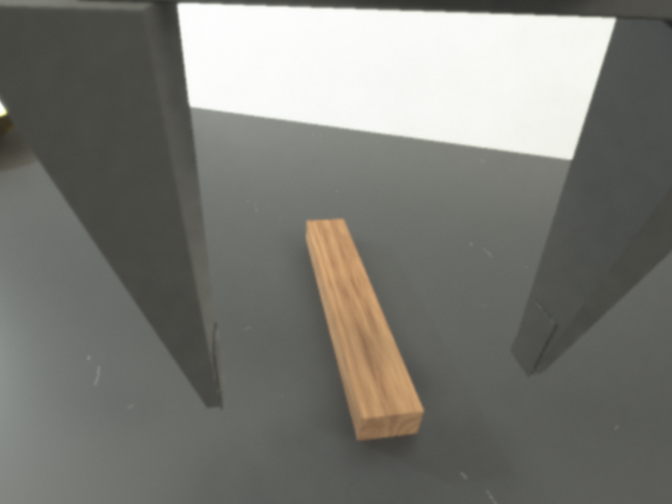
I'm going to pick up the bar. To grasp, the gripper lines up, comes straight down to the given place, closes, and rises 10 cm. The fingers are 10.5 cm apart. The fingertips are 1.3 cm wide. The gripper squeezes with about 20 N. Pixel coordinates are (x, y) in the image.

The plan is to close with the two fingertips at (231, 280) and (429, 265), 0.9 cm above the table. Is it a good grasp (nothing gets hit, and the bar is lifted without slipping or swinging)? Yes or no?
Yes
